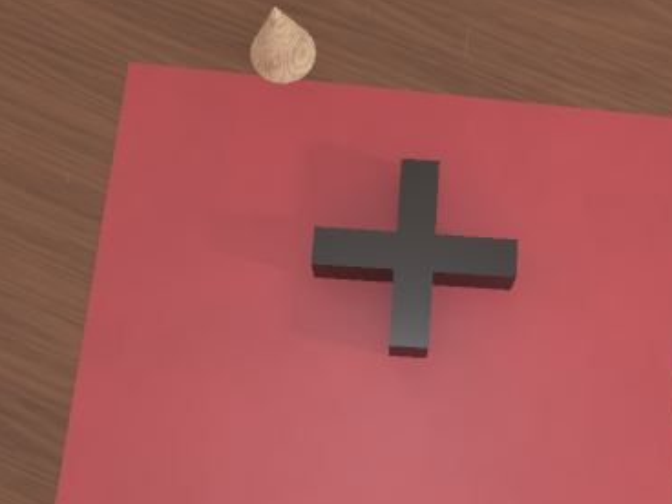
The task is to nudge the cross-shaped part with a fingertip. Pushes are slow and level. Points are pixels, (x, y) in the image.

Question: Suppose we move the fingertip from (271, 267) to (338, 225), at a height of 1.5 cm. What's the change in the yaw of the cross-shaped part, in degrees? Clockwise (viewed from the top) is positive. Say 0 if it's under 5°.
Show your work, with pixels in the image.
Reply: In the image, it goes mostly right.
The center of mass is at (414, 258).
The push's line passes above the center of mass.
Pushing right, above the center of mass, turns it clockwise.
Answer: 14
